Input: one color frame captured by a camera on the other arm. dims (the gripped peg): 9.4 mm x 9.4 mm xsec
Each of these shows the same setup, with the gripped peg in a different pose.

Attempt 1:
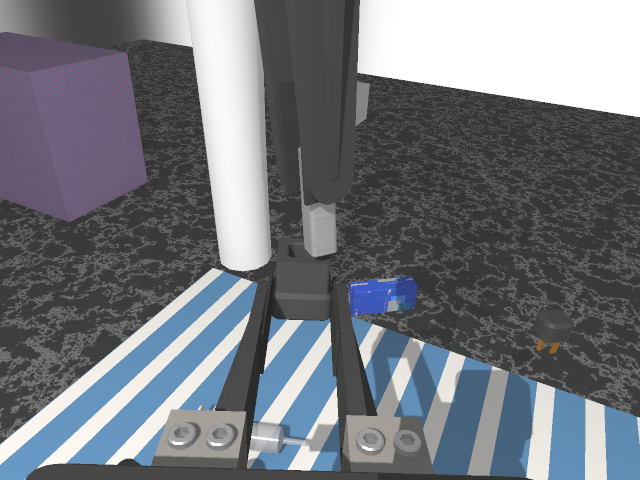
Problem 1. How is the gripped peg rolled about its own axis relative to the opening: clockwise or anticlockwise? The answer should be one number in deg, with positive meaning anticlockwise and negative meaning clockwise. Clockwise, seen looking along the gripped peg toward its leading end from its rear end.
21

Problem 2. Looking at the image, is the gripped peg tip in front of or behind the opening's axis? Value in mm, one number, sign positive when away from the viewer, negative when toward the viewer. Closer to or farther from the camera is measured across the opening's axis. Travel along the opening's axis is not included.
-6

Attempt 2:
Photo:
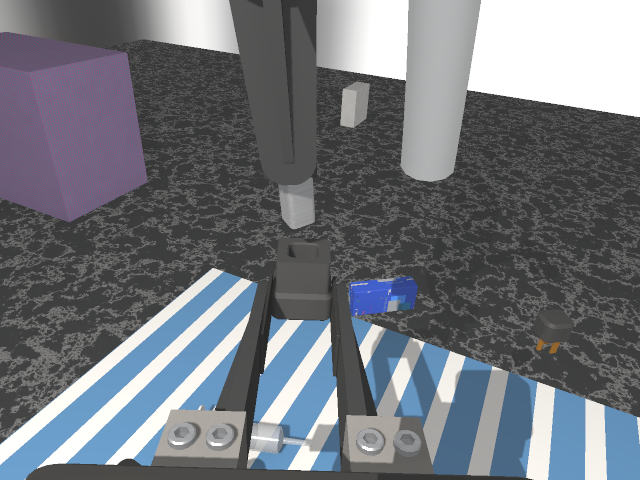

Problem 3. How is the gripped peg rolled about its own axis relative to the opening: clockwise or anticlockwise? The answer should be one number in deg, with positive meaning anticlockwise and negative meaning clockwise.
27

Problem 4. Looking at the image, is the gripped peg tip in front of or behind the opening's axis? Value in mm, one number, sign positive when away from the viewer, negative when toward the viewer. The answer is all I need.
-2

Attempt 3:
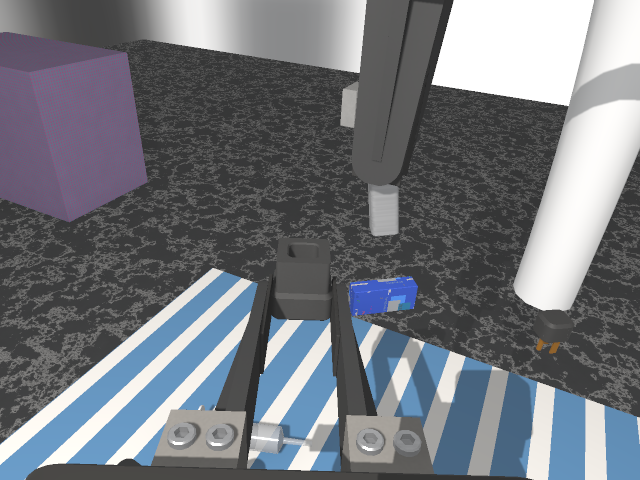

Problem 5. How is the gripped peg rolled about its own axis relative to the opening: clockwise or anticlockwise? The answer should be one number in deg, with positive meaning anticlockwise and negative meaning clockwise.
0

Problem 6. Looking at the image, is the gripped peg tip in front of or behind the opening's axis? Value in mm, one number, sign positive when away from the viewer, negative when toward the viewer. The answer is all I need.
3

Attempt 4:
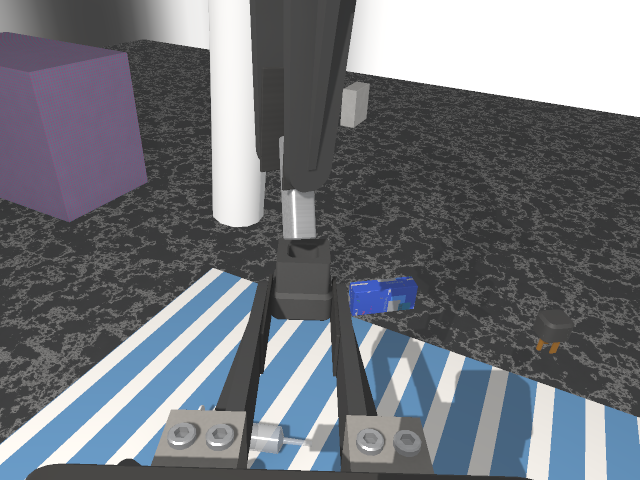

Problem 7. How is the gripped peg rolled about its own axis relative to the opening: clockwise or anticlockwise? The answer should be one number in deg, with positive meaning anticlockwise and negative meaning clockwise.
30

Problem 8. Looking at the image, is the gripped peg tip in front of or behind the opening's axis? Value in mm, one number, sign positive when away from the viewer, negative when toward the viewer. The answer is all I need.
-1

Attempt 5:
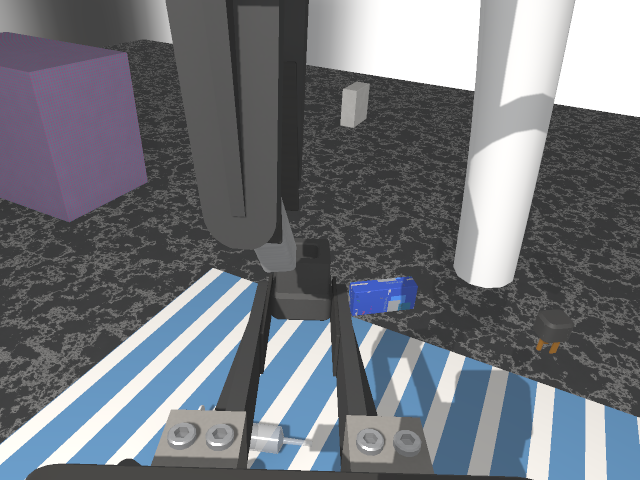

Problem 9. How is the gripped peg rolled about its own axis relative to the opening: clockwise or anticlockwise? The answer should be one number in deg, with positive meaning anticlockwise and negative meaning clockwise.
-1

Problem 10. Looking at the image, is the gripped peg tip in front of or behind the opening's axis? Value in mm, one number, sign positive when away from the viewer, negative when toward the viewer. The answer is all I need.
-33

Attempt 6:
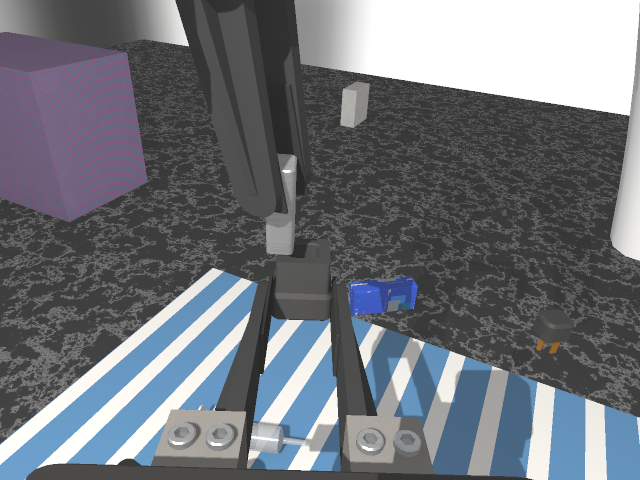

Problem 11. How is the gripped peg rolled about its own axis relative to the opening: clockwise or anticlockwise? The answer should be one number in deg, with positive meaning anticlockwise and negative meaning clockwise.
-2

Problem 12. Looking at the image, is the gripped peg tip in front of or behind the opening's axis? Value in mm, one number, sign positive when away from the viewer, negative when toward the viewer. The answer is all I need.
0
